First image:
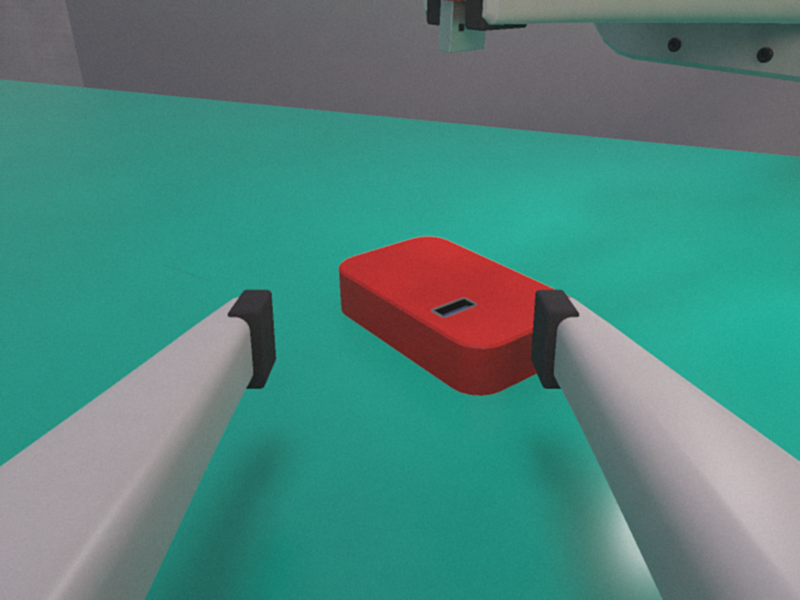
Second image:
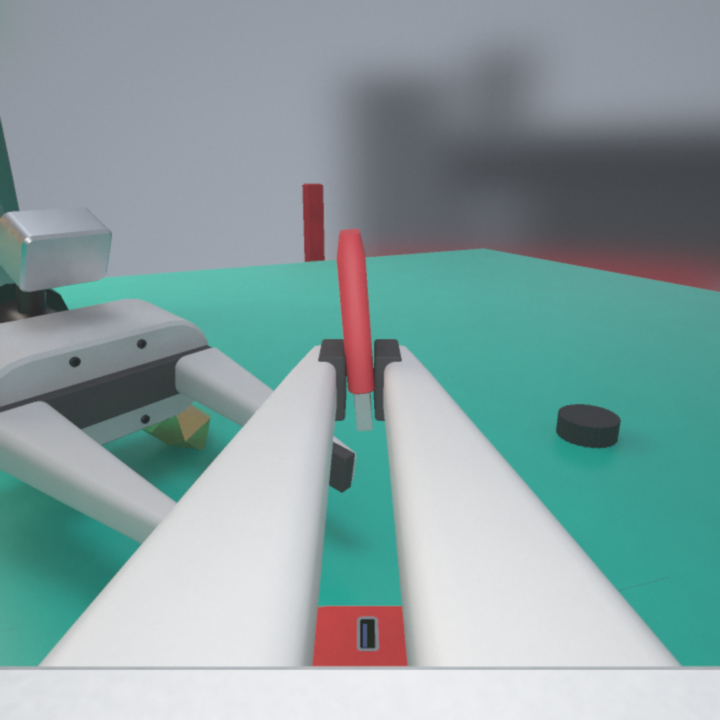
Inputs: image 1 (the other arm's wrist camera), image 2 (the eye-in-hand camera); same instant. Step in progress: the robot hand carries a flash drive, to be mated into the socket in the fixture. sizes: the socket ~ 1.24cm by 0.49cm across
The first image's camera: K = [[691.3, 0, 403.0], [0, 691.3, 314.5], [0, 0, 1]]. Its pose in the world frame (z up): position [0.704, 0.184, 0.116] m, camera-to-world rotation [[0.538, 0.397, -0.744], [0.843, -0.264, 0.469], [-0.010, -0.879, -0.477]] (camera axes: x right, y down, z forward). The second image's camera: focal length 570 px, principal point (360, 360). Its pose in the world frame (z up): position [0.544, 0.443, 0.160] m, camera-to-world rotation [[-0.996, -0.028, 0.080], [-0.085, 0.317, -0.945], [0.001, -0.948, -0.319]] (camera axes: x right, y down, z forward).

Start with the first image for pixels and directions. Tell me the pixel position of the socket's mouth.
(454, 307)
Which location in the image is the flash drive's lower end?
(461, 49)
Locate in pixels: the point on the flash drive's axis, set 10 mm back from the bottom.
(464, 6)
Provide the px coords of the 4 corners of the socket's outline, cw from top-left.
(433, 310), (464, 298), (474, 304), (444, 316)
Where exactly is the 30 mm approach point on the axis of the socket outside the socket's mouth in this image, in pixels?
(457, 214)
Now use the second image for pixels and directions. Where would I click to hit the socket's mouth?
(367, 633)
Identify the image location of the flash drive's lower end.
(364, 421)
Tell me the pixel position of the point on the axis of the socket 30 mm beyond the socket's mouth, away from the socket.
(368, 555)
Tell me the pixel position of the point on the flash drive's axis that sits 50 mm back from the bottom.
(350, 244)
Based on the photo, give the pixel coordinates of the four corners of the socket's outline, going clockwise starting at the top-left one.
(360, 619), (374, 619), (375, 648), (360, 648)
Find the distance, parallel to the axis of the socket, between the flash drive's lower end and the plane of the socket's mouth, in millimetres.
75 mm
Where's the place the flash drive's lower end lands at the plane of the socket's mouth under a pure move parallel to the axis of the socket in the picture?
(363, 630)
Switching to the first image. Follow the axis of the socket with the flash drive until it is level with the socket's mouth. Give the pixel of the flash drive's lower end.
(454, 310)
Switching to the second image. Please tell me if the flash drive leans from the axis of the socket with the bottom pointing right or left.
right
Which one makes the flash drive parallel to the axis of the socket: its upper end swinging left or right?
right
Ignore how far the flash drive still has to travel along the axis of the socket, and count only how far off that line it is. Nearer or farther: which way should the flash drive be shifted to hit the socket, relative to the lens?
Nearer
